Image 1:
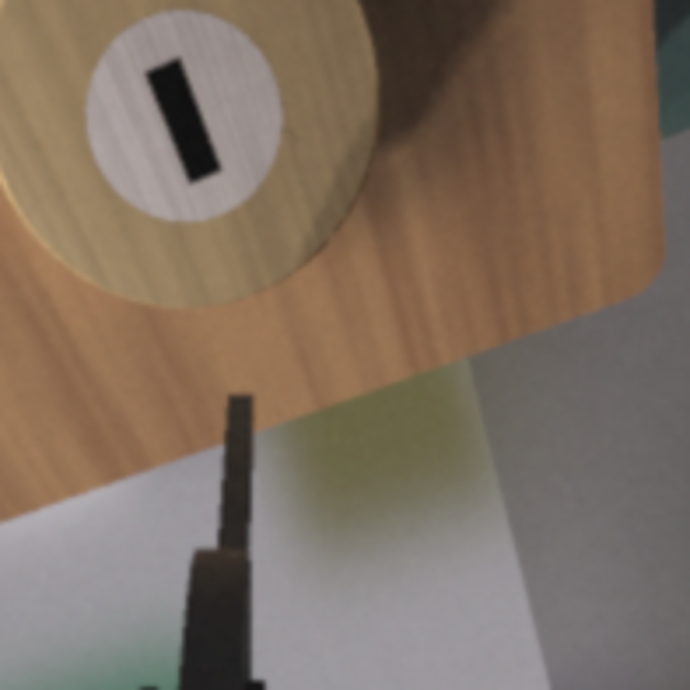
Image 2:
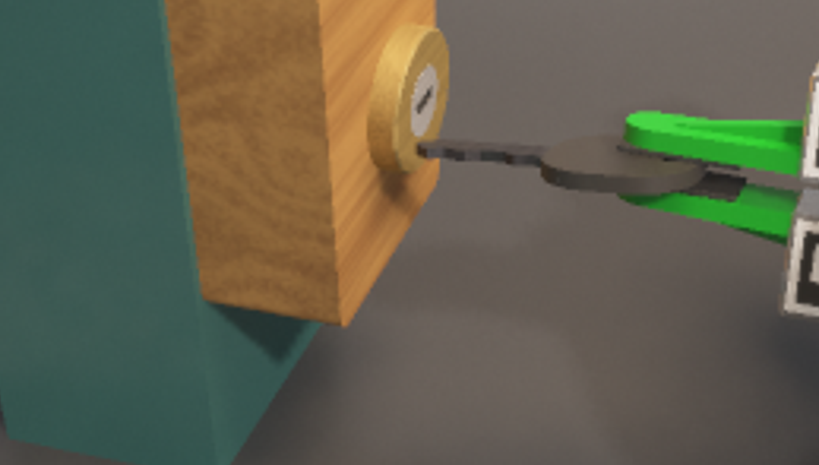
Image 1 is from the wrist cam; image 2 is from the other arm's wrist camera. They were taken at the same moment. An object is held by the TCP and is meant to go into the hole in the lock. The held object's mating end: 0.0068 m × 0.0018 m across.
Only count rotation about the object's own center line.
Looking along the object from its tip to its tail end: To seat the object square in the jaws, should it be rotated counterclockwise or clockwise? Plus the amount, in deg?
0 degrees
